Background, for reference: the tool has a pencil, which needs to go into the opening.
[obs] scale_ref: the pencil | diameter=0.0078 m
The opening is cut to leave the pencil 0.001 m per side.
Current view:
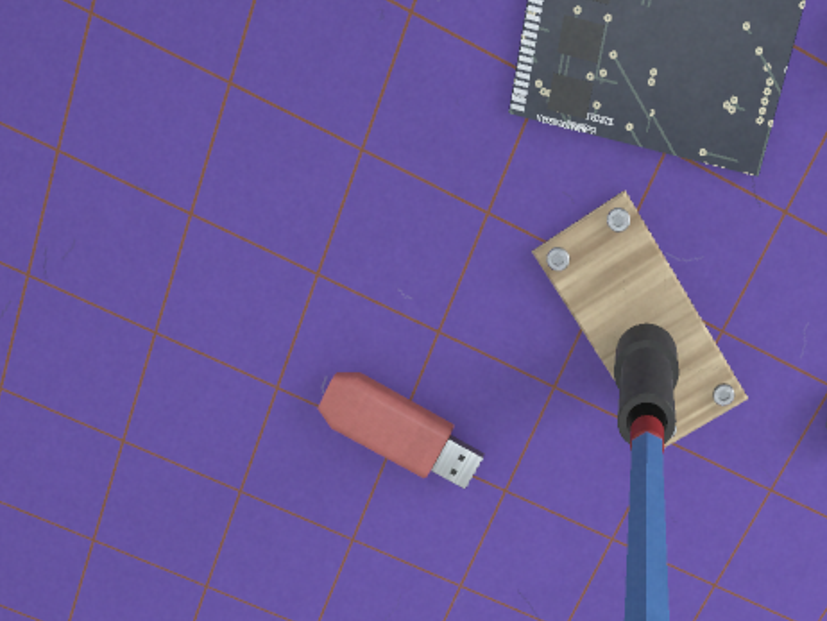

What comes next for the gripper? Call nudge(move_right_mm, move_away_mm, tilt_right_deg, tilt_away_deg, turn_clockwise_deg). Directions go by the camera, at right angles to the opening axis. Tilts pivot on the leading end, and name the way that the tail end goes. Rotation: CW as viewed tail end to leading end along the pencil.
nudge(-0.1, -0.2, 0, 0, 0)
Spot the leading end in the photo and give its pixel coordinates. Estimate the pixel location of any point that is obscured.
[647, 430]
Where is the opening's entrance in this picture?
[646, 422]
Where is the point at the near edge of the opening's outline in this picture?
[646, 402]
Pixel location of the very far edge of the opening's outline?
[646, 441]
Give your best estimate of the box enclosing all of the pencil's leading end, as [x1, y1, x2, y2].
[634, 418, 659, 441]
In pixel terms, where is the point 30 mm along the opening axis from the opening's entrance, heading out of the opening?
[647, 465]
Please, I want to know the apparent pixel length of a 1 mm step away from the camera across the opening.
4.0
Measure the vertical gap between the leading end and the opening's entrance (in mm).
5.5 mm
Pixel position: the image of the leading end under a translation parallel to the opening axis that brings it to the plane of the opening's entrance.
[647, 423]
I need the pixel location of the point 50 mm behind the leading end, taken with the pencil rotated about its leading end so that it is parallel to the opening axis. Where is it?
[647, 512]
